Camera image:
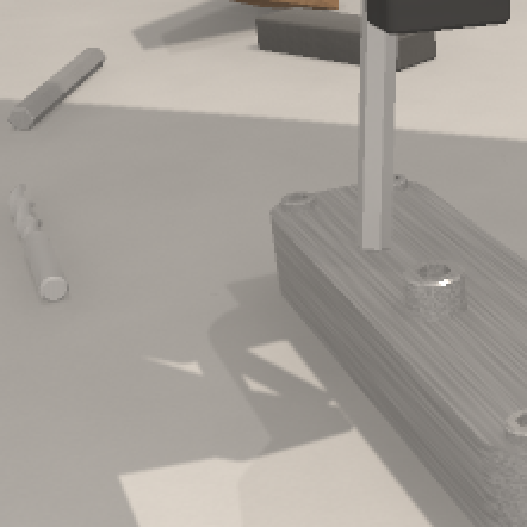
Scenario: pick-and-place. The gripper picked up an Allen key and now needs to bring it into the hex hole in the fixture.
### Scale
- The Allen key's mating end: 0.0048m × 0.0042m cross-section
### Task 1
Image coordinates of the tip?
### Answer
[373, 248]

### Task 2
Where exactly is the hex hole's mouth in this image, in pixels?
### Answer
[433, 271]

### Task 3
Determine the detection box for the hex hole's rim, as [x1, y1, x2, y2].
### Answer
[416, 264, 450, 277]

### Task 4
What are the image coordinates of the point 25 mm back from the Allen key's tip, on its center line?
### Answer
[378, 67]

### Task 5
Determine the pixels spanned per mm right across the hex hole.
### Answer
7.1

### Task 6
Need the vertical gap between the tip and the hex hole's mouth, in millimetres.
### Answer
5 mm

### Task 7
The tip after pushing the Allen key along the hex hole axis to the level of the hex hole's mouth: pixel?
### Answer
[377, 283]

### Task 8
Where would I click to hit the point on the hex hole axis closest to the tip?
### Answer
[430, 236]

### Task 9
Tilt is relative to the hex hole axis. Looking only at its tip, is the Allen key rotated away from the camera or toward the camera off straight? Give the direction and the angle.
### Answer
Toward the camera, 9°

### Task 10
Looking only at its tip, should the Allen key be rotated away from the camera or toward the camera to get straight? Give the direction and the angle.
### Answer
Away from the camera, 9°

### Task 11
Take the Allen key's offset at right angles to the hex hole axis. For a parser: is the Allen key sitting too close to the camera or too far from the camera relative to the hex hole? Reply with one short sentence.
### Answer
It is too close to the camera.

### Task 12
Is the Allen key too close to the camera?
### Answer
Yes.

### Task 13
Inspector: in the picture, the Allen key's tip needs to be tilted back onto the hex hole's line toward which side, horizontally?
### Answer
Right

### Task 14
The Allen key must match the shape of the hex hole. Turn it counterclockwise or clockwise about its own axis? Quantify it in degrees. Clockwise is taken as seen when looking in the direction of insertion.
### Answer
Can't tell exactly from this view: somewhere between 18 deg clockwise and 14 deg counterclockwise. I'd look again from closer, or from another side.
